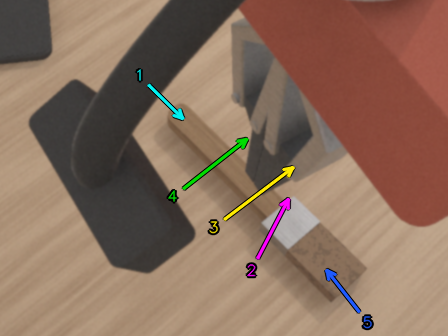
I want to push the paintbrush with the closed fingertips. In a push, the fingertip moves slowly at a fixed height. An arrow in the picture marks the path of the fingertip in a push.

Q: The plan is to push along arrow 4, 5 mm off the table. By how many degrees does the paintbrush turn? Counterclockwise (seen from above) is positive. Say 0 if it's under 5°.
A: -27
